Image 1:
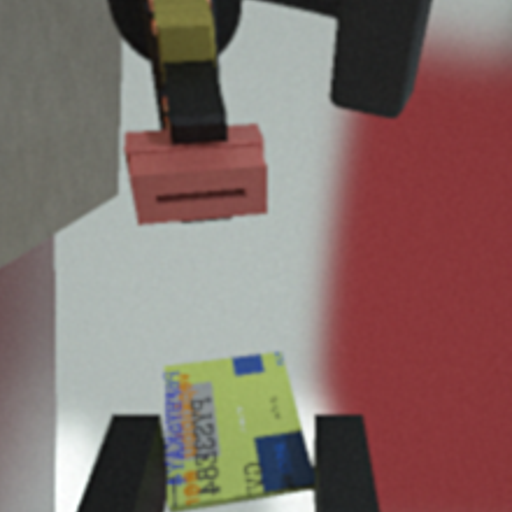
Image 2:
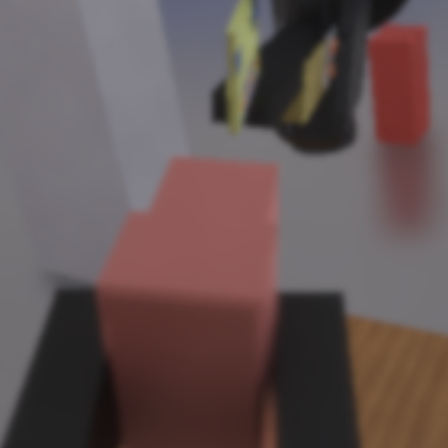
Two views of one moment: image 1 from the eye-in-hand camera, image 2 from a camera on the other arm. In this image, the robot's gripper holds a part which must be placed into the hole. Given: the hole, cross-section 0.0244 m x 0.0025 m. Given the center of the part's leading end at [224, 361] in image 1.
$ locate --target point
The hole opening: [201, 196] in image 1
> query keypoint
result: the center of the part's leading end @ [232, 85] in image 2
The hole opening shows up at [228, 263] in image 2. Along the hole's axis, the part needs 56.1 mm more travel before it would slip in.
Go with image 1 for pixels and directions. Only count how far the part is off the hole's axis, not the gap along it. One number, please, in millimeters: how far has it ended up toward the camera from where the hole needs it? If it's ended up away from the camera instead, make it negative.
-8.9 mm
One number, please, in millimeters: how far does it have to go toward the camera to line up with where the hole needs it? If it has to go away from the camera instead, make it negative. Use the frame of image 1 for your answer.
+8.9 mm
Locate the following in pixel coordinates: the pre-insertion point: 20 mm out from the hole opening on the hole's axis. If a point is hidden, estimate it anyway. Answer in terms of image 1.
[207, 233]
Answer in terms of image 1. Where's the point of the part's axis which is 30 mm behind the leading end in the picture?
[242, 487]
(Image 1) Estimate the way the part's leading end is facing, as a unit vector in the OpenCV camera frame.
[-0.18, -0.64, 0.75]
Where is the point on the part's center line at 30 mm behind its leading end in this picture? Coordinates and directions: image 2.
[252, 29]
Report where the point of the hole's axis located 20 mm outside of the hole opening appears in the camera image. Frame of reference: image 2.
[248, 185]
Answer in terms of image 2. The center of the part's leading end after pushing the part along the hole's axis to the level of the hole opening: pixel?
[169, 259]
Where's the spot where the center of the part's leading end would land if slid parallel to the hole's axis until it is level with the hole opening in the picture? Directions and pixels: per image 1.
[203, 224]
